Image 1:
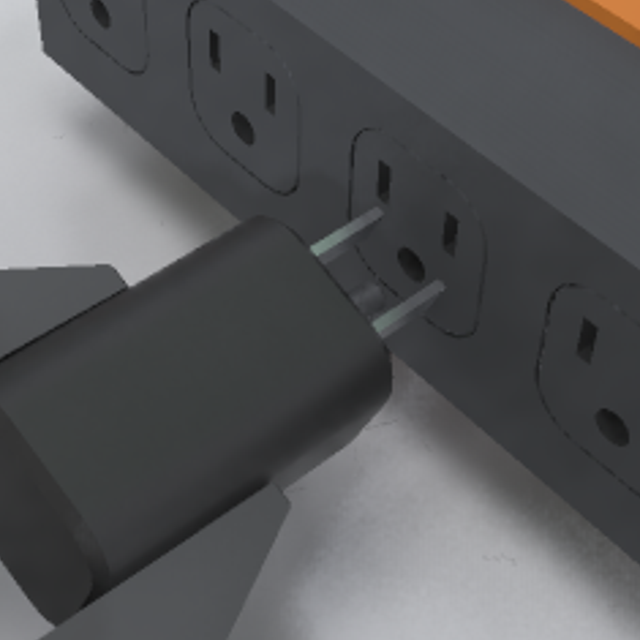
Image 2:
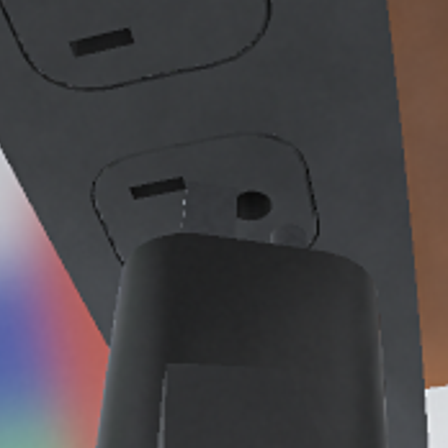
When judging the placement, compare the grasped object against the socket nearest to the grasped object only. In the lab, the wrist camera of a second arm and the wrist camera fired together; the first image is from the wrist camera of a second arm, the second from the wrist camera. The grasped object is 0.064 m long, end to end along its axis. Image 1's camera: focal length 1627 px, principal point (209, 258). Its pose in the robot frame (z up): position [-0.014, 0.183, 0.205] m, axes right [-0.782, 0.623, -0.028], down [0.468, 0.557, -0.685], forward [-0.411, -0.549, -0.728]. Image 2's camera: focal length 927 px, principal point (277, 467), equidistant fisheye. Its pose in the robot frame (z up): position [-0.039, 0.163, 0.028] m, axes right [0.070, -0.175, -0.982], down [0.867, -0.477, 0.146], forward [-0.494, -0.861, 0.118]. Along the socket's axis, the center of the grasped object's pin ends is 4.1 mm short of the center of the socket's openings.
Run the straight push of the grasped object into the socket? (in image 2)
Not yet. Swing the grasped object's tail end 4 degrees right, pivoting on its tip. Turn it 21 degrees counterclockwise, as seen from its tail end. Shift the grasped object 5 mm left and 1 mm away from the camera. Then guide it straight in.
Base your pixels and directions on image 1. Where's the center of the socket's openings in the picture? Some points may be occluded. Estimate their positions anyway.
(413, 235)
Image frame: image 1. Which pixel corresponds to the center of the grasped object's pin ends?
(390, 274)
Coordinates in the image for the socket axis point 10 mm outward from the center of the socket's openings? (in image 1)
(358, 269)
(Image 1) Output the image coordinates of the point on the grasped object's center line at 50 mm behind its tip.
(103, 459)
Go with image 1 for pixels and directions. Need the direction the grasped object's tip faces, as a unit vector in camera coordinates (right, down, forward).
[0.75, -0.44, 0.49]
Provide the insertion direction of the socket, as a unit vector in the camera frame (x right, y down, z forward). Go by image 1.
[0.78, -0.47, 0.41]
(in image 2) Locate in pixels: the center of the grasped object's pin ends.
(244, 228)
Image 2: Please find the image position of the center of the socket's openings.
(207, 214)
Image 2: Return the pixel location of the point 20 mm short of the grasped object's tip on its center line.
(239, 346)
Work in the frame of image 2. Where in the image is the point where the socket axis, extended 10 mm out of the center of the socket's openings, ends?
(209, 268)
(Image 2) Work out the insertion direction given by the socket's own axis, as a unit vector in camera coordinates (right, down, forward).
[-0.07, -0.87, 0.49]
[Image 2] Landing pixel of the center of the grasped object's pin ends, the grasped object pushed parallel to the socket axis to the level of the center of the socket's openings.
(242, 206)
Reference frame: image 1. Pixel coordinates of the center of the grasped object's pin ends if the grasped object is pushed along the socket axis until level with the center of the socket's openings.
(412, 260)
